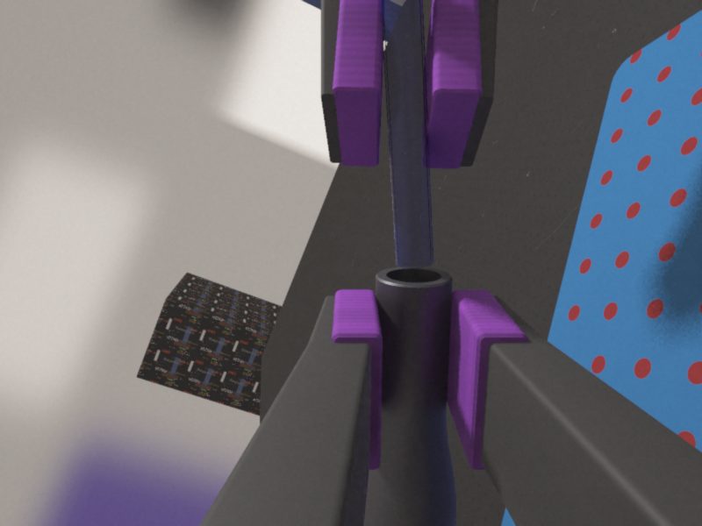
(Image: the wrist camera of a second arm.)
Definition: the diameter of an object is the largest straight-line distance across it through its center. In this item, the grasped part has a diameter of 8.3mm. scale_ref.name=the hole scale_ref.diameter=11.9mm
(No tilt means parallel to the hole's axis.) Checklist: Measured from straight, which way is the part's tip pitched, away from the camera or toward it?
The tip is pitched 3° away from the camera.
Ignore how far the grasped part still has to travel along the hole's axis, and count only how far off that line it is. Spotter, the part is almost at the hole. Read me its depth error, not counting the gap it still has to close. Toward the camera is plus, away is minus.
-3.6 mm
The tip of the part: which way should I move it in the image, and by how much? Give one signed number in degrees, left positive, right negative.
4°
